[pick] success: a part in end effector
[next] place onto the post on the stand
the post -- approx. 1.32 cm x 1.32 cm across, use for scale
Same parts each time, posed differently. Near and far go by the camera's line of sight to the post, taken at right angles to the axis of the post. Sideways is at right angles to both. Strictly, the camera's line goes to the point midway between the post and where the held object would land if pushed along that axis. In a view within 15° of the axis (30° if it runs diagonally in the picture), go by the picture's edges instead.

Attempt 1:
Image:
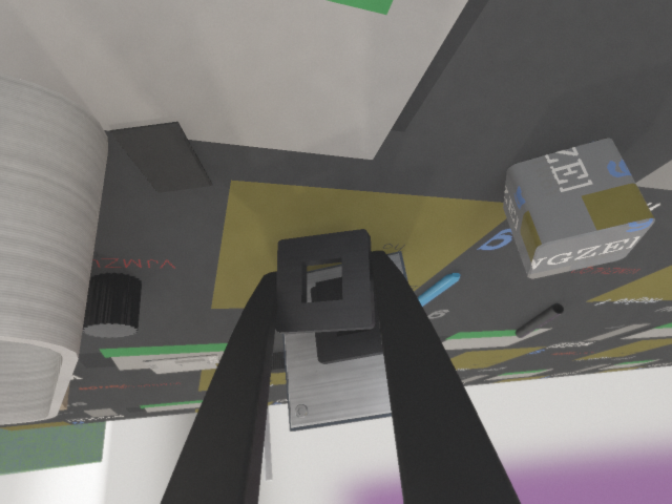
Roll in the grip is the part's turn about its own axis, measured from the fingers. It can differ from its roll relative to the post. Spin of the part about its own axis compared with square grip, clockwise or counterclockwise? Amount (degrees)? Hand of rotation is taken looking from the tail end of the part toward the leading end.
clockwise, 7.4°
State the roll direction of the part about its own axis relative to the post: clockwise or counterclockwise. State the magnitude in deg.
clockwise, 7.8°
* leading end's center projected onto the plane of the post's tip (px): [330, 288]
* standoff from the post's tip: 4.8 mm

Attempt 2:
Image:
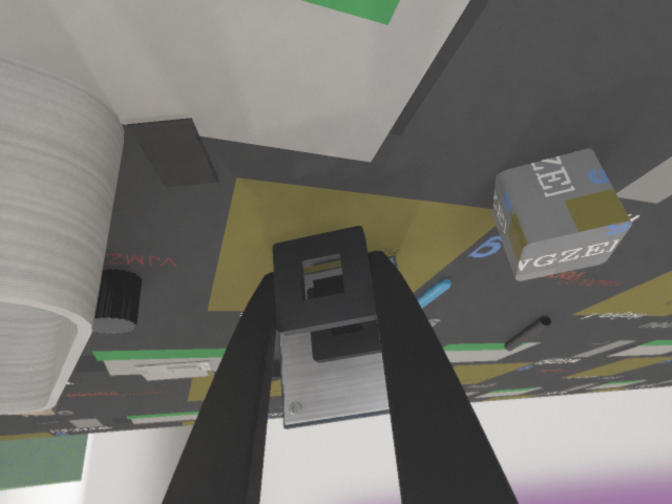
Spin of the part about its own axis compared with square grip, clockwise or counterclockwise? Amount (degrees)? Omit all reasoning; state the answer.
0.0°
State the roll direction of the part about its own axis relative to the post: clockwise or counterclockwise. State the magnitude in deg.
0.0°
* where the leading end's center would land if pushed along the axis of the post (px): [331, 293]
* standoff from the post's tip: 10.6 mm

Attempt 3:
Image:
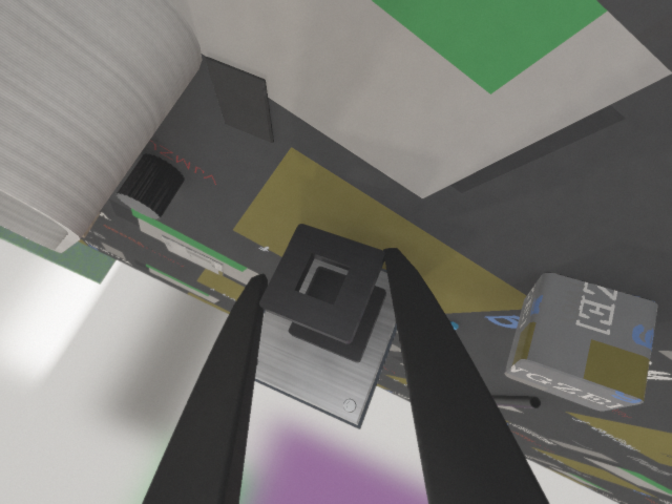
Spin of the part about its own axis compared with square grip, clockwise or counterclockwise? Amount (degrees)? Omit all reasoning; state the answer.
clockwise, 30.7°
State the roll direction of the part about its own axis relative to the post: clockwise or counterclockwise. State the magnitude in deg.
0.0°
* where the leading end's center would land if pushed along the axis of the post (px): [328, 290]
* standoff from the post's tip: 8.5 mm

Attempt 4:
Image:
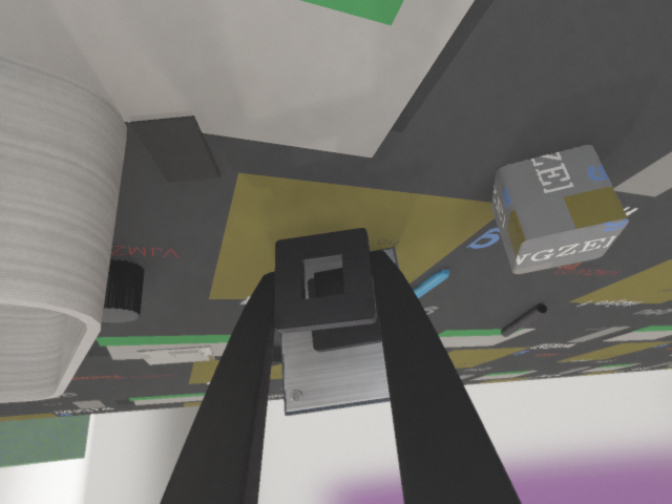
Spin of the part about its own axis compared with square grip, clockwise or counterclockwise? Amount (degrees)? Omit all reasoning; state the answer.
clockwise, 3.5°
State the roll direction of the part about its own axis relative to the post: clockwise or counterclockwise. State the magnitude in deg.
clockwise, 2.8°
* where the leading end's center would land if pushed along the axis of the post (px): [332, 293]
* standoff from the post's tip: 11.8 mm

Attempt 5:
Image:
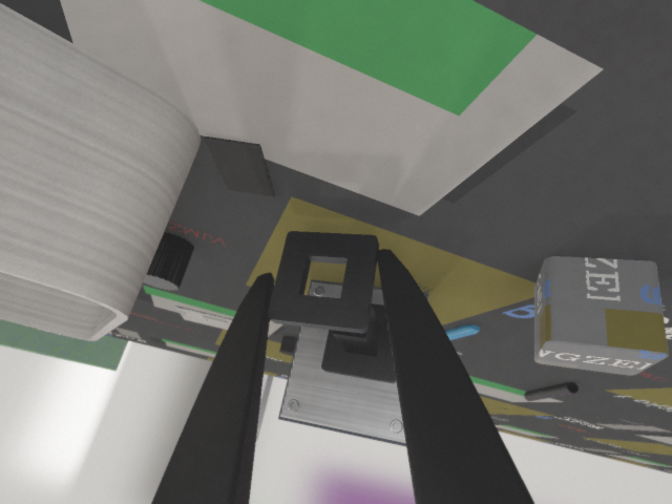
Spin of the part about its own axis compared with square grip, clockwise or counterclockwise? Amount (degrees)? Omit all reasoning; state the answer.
clockwise, 16.8°
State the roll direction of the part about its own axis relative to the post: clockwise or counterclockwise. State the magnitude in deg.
counterclockwise, 1.6°
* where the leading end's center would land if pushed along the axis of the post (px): [340, 304]
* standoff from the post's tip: 23.2 mm

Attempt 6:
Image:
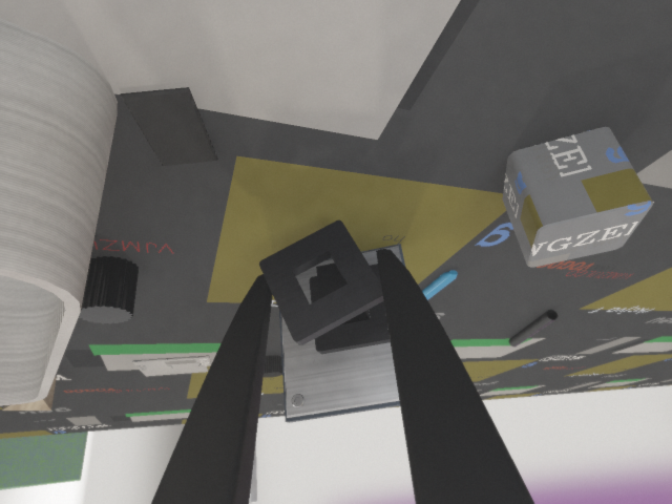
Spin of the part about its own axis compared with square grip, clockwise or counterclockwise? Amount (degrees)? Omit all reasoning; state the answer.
counterclockwise, 19.9°
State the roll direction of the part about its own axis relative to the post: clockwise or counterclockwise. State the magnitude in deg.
counterclockwise, 19.9°
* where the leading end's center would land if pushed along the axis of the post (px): [324, 286]
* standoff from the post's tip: 3.0 mm

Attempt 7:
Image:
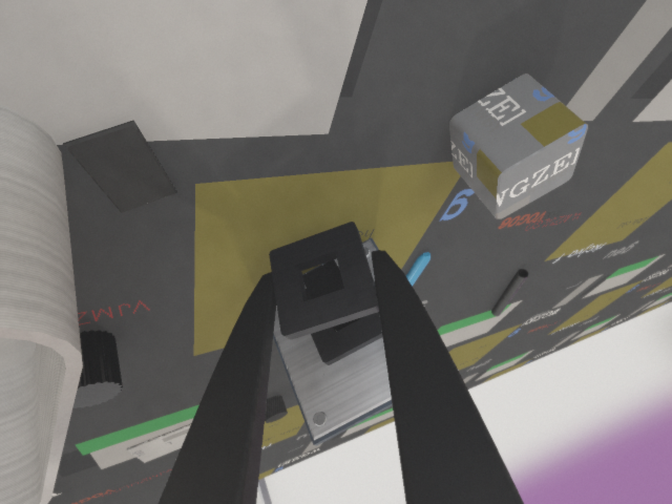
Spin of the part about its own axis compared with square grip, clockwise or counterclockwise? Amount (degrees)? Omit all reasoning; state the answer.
counterclockwise, 6.1°
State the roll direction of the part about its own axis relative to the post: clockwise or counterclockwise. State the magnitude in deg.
clockwise, 11.6°
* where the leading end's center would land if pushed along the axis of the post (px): [325, 283]
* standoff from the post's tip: 1.2 mm

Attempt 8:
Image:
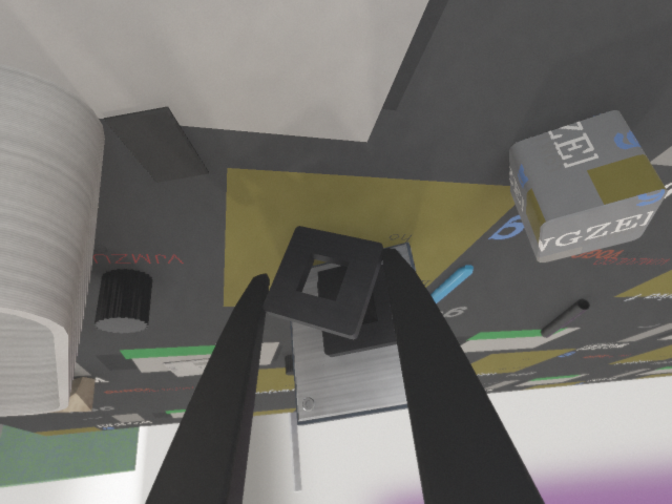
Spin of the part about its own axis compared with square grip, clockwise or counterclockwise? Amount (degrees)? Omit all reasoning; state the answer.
clockwise, 26.2°
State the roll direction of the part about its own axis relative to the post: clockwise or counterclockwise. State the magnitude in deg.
clockwise, 26.2°
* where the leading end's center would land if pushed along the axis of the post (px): [329, 285]
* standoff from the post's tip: 3.0 mm
